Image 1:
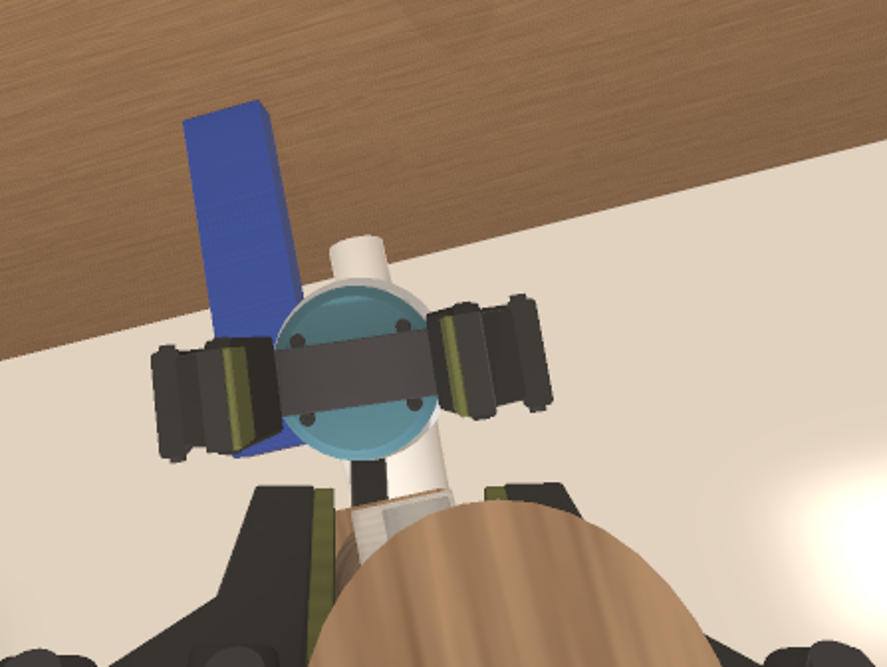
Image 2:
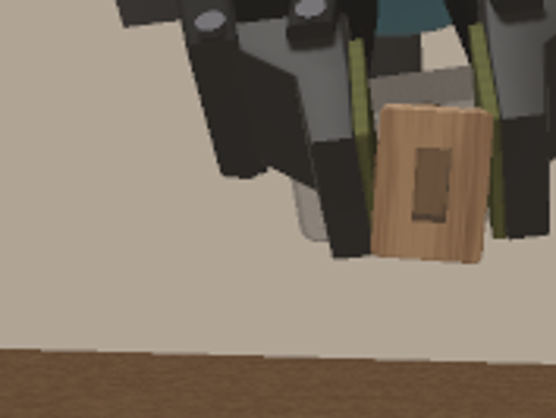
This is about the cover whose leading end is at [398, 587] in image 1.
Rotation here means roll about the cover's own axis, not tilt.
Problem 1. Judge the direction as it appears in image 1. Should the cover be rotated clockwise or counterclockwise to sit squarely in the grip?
Clockwise

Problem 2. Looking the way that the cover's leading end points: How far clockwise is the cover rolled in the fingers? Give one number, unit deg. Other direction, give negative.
-11

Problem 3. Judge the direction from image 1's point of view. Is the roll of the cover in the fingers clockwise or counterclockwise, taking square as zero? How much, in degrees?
Counterclockwise, 11°
